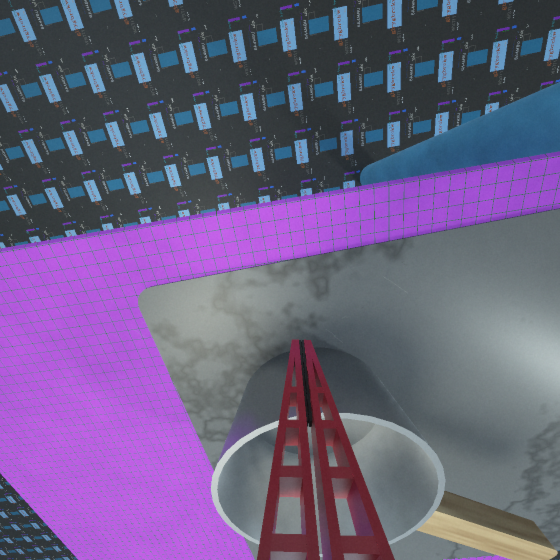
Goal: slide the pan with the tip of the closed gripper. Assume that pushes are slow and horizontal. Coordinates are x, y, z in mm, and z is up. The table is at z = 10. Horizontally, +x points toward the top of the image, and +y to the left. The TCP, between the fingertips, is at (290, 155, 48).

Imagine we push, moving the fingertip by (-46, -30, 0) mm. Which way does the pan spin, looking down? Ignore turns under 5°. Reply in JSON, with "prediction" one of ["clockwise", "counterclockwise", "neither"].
{"prediction": "clockwise"}
